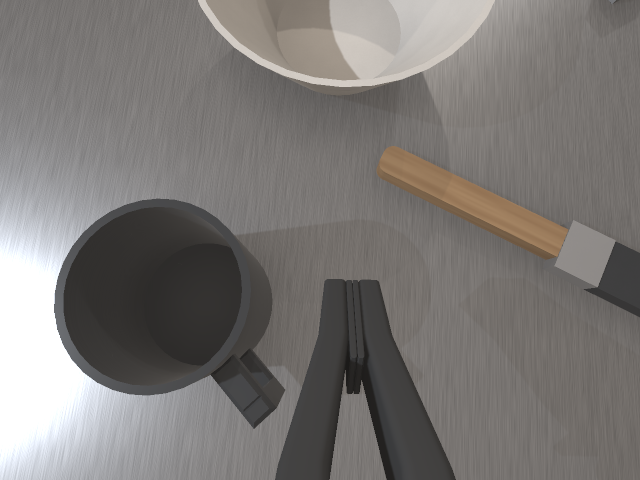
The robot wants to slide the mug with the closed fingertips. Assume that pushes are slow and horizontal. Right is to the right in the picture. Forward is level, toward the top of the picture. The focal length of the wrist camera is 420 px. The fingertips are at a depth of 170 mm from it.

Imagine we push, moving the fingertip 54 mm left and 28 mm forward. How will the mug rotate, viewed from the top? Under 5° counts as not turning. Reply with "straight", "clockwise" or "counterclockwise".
counterclockwise

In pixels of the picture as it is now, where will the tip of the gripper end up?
(220, 230)

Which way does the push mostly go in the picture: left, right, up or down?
left

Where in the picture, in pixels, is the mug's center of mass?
(196, 308)

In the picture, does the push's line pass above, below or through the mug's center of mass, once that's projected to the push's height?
Above it

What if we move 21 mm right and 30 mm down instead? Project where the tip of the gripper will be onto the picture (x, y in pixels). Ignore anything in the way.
(389, 302)

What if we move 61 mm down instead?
(341, 305)

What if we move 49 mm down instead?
(342, 304)
